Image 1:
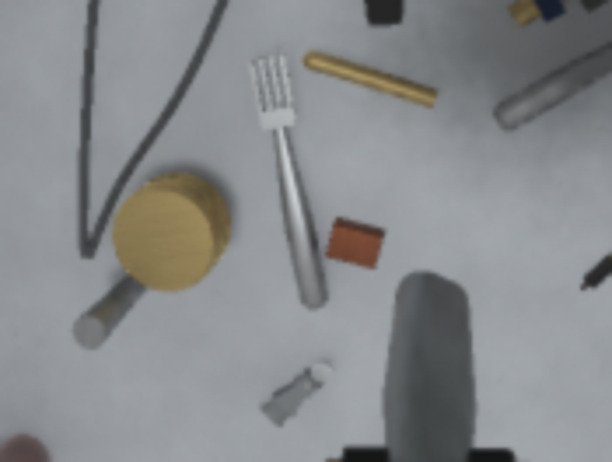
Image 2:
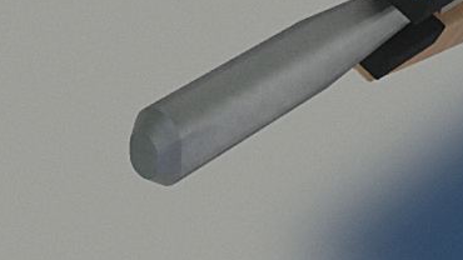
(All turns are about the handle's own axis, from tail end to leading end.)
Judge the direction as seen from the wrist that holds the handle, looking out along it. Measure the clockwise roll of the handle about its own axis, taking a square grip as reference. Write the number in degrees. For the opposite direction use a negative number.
24
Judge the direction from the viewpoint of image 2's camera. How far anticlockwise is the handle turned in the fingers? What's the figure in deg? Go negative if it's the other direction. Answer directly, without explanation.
24
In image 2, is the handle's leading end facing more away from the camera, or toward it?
toward
